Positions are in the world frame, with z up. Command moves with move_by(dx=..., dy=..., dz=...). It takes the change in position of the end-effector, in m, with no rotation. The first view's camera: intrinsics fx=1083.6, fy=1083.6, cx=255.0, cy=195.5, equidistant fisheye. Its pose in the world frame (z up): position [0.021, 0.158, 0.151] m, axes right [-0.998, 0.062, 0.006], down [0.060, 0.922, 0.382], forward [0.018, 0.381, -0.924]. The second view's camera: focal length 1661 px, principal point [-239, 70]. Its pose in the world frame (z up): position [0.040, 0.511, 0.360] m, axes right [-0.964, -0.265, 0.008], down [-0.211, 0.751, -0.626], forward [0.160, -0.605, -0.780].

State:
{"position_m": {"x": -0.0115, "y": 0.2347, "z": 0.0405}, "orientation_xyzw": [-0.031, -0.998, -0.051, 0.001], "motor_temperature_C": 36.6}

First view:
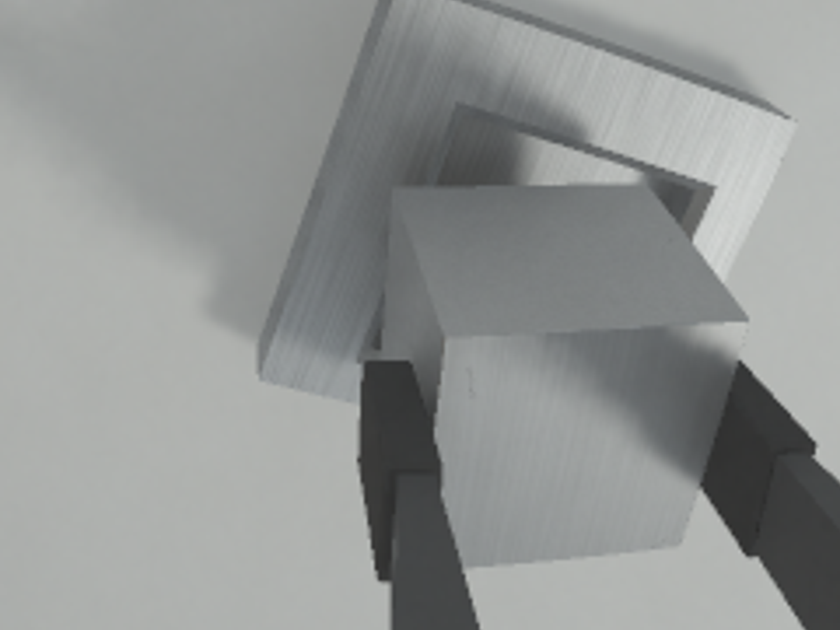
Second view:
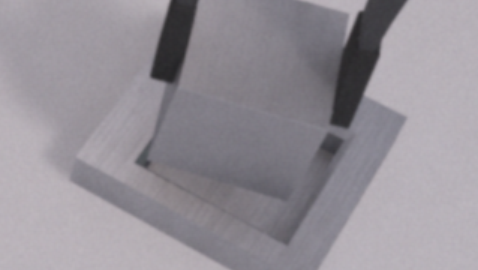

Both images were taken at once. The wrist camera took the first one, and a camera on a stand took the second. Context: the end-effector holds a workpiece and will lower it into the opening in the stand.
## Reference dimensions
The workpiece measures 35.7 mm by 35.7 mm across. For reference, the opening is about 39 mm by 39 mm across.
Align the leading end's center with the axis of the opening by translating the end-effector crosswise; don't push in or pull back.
move_by(dx=-0.0062, dy=0.0007, dz=0.0000)

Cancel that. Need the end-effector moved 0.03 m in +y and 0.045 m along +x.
move_by(dx=0.0450, dy=0.0300, dz=0.0000)
